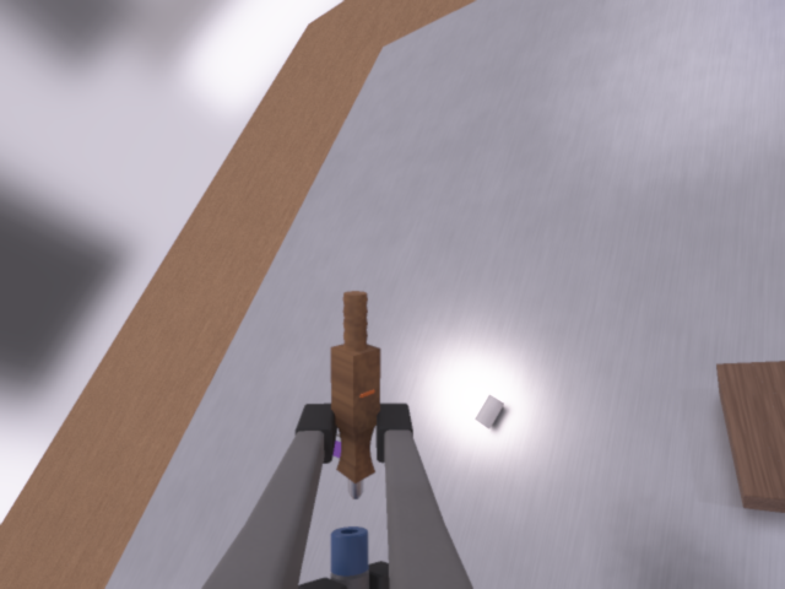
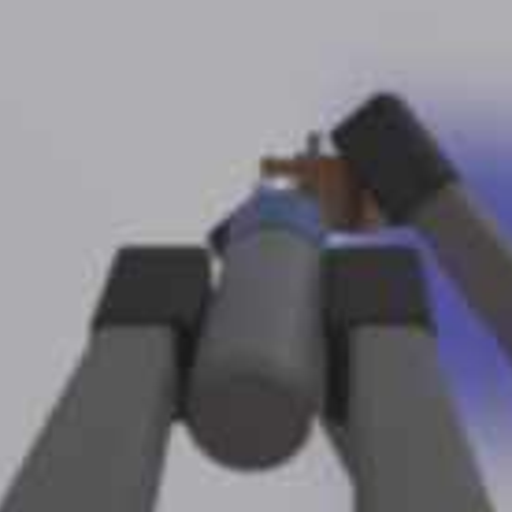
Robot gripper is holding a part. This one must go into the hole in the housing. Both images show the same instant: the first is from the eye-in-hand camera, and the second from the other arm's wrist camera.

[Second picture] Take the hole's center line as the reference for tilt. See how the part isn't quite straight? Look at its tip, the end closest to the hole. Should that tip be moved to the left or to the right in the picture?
Right
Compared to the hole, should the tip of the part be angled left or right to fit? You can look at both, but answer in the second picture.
Right.
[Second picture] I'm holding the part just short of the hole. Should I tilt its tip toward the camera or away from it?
Away from the camera.
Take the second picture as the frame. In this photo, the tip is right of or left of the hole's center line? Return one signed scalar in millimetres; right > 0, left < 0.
-2.9
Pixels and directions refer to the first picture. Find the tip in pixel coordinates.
[355, 496]
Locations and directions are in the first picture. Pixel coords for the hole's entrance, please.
[349, 531]
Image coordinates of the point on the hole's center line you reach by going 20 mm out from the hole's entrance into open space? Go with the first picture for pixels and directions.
[349, 459]
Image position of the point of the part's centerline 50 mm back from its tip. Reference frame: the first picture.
[355, 343]
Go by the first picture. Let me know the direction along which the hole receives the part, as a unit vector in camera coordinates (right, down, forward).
[0.04, 0.96, -0.29]
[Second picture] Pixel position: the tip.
[262, 196]
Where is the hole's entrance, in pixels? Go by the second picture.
[280, 232]
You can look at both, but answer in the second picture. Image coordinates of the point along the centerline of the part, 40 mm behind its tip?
[358, 192]
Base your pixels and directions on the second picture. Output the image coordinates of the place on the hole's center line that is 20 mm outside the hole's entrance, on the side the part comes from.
[292, 165]
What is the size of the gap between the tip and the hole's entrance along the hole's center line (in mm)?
9.0 mm
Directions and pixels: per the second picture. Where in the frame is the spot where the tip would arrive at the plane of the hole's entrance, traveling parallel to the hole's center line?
[255, 228]
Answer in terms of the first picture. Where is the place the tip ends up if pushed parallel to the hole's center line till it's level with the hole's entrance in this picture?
[356, 528]
